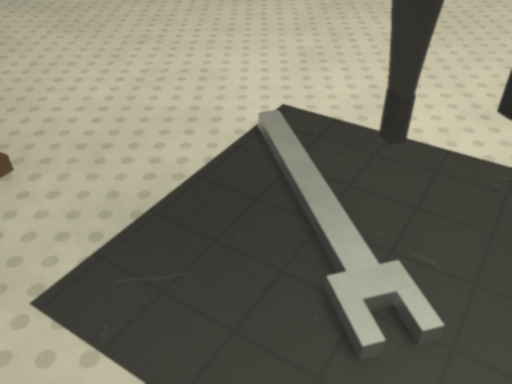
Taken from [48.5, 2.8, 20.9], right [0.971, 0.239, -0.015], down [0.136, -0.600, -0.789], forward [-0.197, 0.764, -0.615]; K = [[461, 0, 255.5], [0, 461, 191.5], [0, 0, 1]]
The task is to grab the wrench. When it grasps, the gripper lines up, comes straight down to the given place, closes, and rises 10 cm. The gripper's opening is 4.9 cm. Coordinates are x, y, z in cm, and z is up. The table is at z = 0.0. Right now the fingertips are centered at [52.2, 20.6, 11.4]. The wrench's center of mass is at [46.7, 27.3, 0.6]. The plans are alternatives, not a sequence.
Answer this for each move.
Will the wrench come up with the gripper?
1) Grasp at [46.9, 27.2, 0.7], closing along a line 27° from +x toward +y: Yes.
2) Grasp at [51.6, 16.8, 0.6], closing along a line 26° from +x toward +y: No.
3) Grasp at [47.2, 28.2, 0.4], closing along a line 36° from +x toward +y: Yes.
